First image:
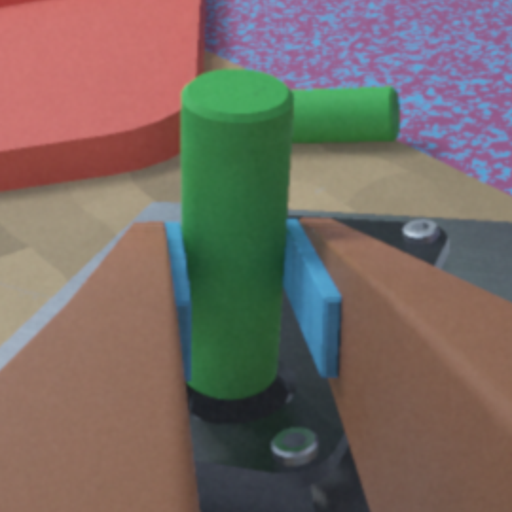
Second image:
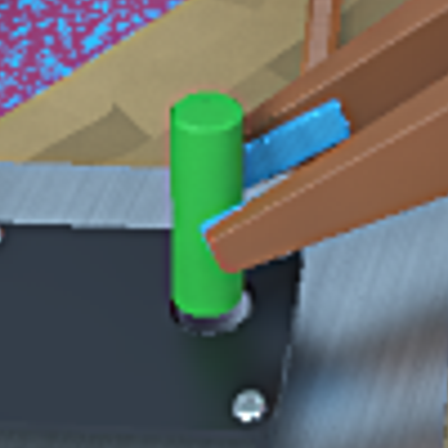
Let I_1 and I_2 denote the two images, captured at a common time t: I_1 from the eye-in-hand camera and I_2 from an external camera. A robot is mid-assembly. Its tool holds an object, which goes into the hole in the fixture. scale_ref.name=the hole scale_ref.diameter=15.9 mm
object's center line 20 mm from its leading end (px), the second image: (207, 223)
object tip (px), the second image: (208, 297)
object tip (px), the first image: (228, 370)
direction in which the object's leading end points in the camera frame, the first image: [0.03, 0.84, 0.54]
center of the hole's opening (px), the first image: (237, 388)
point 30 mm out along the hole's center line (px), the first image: (208, 220)
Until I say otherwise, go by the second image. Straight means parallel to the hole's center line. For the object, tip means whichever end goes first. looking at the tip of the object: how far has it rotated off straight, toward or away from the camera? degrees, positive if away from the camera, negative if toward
-11°
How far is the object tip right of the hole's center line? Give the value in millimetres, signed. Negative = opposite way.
-0.8
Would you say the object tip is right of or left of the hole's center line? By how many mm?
0.8 mm left
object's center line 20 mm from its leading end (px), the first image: (232, 268)
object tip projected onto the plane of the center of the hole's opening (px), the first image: (231, 385)
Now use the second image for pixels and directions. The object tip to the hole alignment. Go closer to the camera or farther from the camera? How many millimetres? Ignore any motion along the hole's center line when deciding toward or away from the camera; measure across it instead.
1.2 mm farther
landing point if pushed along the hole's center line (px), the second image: (209, 306)
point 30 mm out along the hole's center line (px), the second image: (199, 208)
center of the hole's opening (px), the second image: (212, 301)
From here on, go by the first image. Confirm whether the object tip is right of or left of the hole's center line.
left
